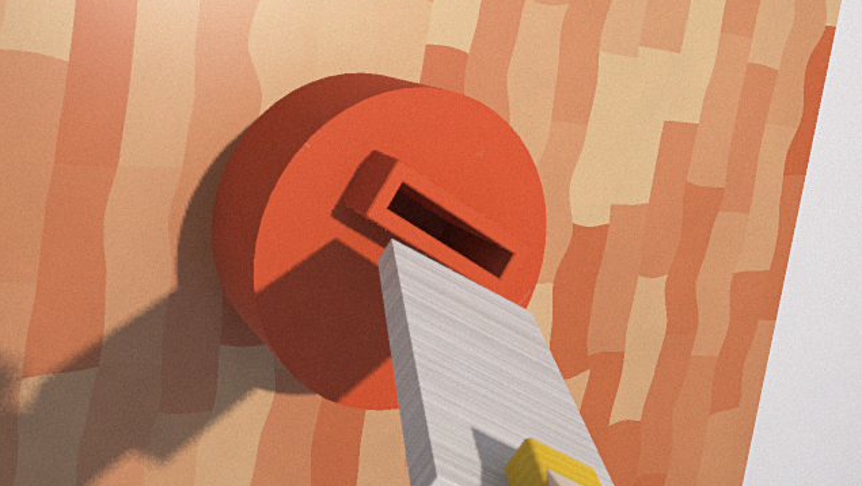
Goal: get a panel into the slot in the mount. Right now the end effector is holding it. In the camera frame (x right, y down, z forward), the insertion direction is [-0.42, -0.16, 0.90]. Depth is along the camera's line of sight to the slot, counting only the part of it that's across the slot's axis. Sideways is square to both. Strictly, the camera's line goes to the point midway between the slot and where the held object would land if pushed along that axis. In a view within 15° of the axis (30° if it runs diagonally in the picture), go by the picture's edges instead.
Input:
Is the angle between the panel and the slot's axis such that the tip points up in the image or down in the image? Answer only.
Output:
Up

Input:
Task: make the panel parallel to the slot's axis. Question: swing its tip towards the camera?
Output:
Yes

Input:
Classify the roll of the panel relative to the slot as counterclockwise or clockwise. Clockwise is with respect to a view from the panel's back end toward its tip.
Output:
Counterclockwise

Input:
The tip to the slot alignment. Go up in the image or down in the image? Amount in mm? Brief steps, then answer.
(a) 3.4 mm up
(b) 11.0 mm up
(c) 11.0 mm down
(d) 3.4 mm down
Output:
Tip at (455,286), slot at (453,232)
Gap along the axis ≈ 11.0 mm
Pushed straight in, it lands at (431,271)
Its miss has a component of 45.0 px down in the image
Scale that way ≈ 4.1 px/mm
Offset = 45.0 / 4.1 = 11.0 mm
=> b

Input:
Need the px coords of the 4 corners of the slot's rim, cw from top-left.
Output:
(403,182), (514,254), (500,279), (387,209)

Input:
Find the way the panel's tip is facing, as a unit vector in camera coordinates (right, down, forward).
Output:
[-0.02, -0.29, 0.96]

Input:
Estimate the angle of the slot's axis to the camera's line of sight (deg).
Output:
36°

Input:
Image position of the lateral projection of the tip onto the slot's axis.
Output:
(478,245)
